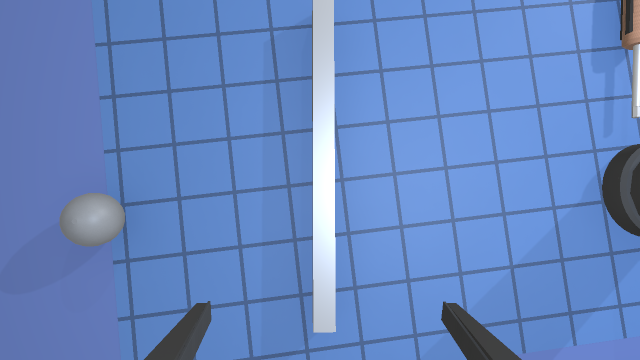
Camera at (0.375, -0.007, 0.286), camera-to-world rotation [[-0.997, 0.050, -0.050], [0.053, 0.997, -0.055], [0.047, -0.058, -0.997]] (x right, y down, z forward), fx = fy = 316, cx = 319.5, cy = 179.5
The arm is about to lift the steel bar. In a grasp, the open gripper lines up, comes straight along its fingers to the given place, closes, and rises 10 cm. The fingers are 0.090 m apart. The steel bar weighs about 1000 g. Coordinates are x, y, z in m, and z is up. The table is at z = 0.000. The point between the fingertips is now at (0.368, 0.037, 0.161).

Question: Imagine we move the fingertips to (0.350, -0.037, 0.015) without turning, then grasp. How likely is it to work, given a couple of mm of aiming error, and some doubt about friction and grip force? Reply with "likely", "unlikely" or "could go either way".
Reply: likely
